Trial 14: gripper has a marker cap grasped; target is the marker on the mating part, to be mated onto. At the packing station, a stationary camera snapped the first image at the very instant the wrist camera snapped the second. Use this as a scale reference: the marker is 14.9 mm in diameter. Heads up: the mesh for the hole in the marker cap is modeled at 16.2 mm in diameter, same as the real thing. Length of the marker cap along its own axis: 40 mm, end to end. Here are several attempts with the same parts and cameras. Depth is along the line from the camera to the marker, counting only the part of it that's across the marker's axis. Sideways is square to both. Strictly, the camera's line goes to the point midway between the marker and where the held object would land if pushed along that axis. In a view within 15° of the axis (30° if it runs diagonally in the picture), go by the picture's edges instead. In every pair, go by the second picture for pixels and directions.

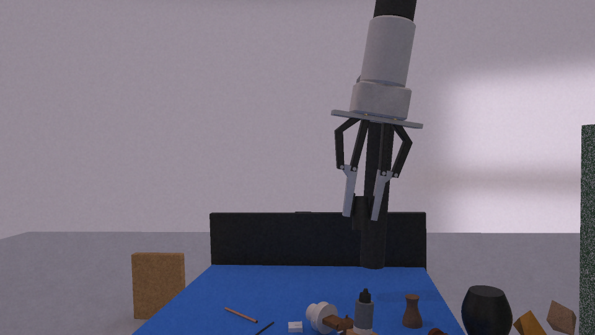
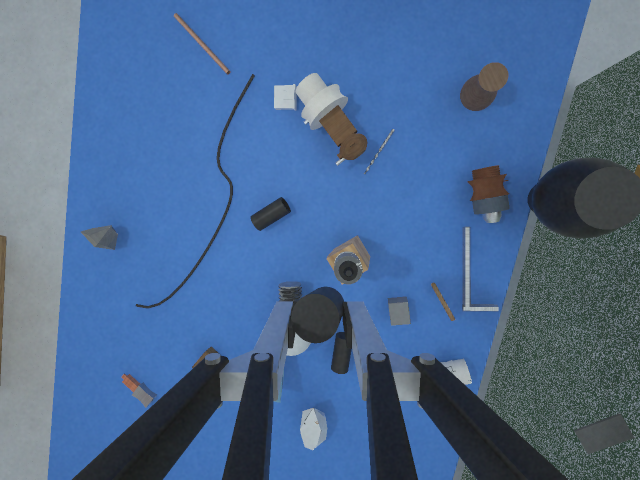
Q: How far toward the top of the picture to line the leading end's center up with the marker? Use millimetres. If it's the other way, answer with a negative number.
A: 6.1
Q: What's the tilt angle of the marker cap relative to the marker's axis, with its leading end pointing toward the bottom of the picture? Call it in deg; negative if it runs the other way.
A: 7
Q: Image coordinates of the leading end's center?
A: [325, 305]

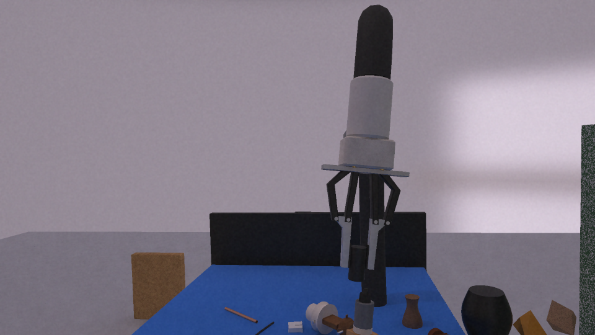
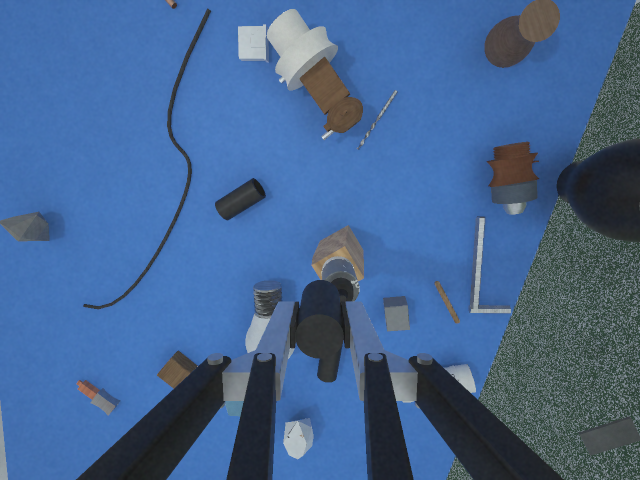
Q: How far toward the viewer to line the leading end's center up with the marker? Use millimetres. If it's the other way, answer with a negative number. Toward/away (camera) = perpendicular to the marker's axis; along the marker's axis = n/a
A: -5.3
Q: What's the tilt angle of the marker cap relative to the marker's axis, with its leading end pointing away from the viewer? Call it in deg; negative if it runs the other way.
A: -2
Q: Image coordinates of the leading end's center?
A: [320, 297]

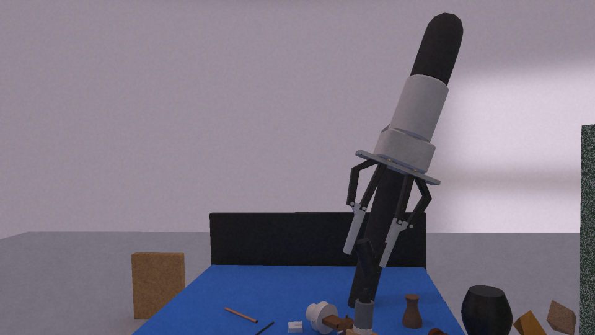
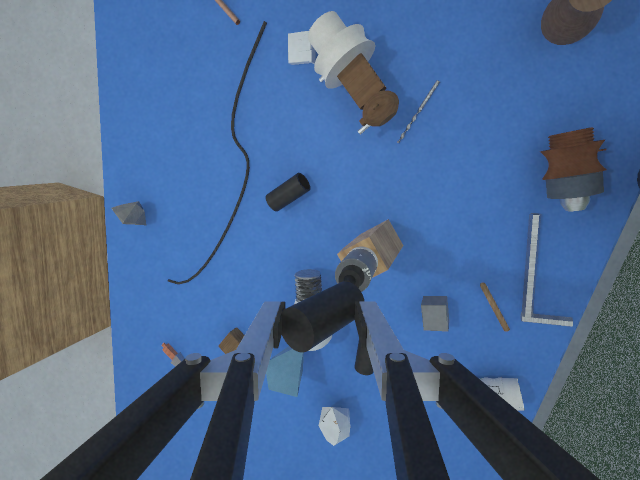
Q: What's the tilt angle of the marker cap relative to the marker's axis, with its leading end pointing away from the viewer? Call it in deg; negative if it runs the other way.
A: -12
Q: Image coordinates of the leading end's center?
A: [348, 300]
